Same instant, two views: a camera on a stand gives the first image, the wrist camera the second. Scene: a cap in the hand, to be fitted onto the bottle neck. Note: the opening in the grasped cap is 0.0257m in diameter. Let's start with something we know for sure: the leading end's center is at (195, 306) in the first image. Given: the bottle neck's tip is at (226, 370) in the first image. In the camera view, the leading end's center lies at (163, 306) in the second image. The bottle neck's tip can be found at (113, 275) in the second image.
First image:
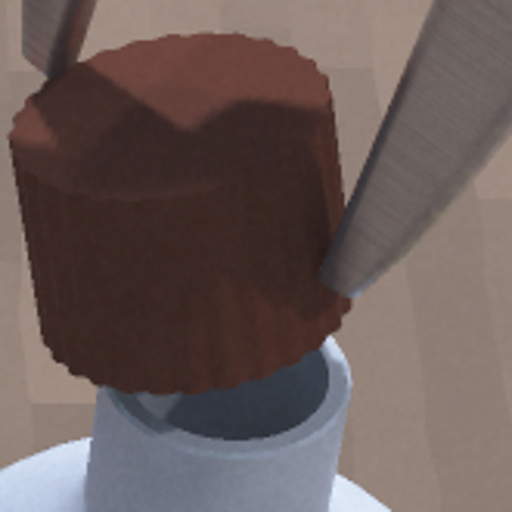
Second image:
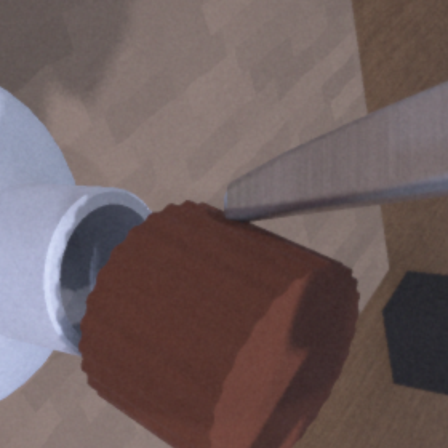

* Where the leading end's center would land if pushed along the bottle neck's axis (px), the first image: (186, 367)
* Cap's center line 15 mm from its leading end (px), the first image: (177, 180)
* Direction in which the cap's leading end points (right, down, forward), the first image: [0.24, 0.77, 0.59]
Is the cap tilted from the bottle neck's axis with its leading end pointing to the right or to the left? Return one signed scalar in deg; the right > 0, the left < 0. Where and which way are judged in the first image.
14
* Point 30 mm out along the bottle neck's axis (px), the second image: (291, 303)
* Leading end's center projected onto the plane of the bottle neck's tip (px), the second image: (121, 298)
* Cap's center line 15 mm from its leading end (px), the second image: (244, 352)
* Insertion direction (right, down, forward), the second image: [-0.80, -0.17, 0.57]
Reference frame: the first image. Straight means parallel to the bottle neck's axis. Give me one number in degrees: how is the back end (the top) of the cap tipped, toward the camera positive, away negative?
-7°
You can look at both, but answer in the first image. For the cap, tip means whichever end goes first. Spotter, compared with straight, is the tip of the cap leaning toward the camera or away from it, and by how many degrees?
Toward the camera, 7°
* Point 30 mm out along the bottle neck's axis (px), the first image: (263, 143)
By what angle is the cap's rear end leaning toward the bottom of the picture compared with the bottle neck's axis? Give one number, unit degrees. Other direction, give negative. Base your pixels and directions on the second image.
16
